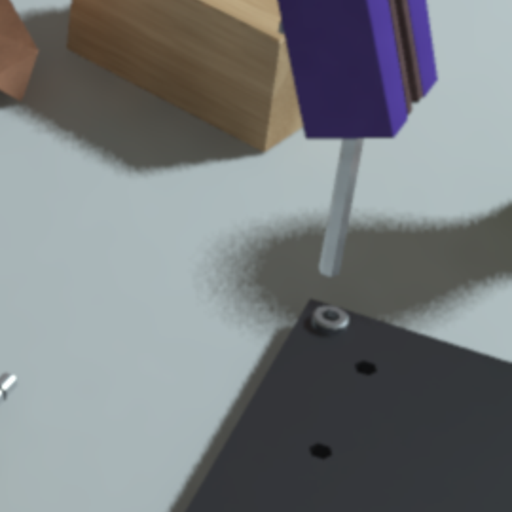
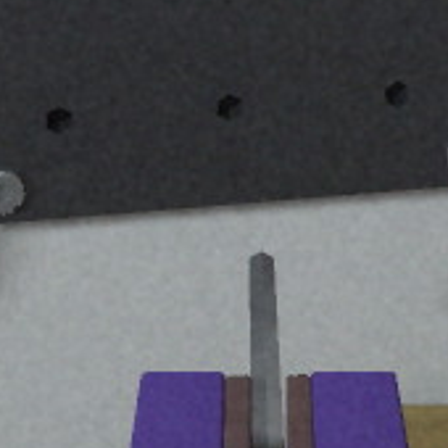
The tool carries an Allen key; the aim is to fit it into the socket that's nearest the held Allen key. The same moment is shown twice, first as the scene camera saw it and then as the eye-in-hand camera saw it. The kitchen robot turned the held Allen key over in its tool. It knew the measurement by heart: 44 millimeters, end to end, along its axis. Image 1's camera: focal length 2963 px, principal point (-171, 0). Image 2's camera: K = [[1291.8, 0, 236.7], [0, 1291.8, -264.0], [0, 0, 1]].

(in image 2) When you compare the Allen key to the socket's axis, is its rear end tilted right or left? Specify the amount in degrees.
left, 5°

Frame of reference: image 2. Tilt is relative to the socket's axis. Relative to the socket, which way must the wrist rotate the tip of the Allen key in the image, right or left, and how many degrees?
Left, 5 degrees

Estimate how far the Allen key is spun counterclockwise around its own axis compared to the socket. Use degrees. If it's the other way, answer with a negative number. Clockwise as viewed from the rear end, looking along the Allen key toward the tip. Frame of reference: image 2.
-2

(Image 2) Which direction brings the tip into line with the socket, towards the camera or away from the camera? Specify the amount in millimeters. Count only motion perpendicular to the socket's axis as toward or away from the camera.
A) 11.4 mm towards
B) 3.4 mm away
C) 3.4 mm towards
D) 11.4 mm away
C
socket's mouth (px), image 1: (320, 451)
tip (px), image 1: (328, 272)
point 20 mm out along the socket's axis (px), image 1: (335, 360)
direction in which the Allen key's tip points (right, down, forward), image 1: [-0.07, 0.88, 0.47]
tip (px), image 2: (261, 264)
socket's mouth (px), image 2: (230, 107)
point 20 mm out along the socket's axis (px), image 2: (242, 169)
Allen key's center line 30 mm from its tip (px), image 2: (267, 431)
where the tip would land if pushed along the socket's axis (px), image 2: (234, 128)
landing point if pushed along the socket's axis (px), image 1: (301, 446)

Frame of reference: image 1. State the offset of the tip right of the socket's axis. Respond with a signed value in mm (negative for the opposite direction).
-3.4

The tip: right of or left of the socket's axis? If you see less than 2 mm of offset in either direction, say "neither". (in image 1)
left
